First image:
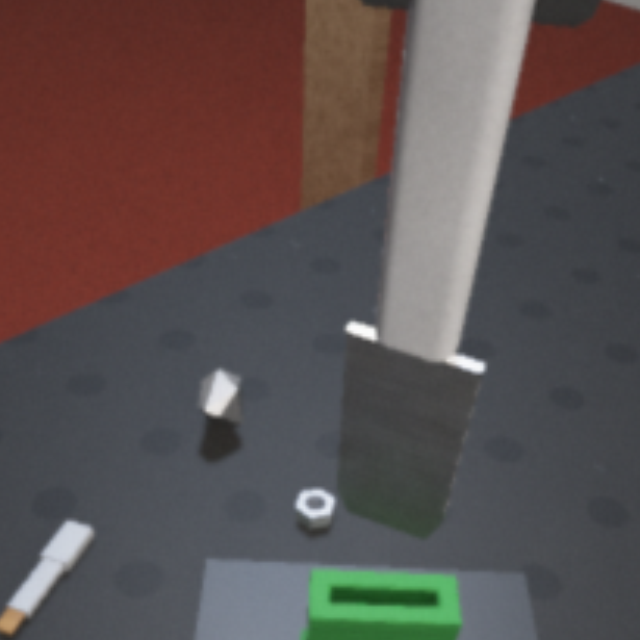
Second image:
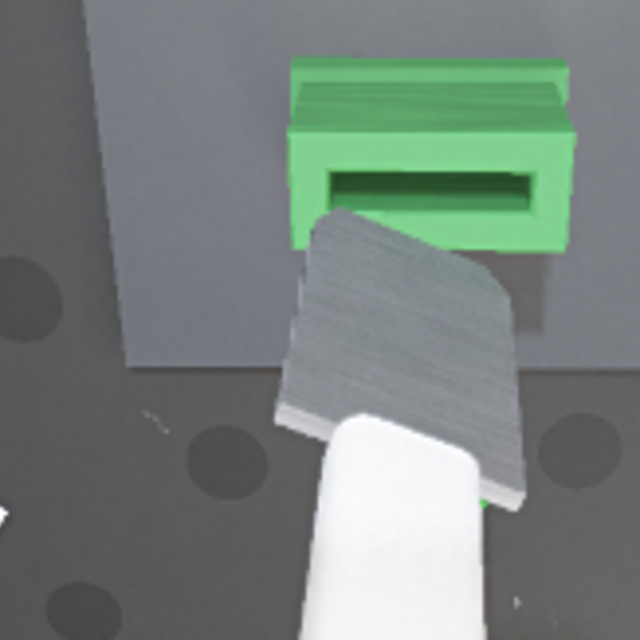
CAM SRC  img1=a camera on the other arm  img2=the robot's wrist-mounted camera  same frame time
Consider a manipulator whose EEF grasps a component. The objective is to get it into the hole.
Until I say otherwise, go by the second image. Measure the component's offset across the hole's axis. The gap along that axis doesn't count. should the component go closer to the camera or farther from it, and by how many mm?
farther from the camera, 2 mm
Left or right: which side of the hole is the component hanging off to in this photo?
left
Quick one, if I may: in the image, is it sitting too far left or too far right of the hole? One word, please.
left
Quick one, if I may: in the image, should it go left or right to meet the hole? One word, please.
right
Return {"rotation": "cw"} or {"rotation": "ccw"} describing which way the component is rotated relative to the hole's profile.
{"rotation": "cw"}
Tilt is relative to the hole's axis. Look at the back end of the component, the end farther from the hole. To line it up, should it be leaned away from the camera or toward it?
Toward it
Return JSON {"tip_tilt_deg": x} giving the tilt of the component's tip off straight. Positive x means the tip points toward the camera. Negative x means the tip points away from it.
{"tip_tilt_deg": 5}
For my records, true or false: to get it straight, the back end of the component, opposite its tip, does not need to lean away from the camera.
True
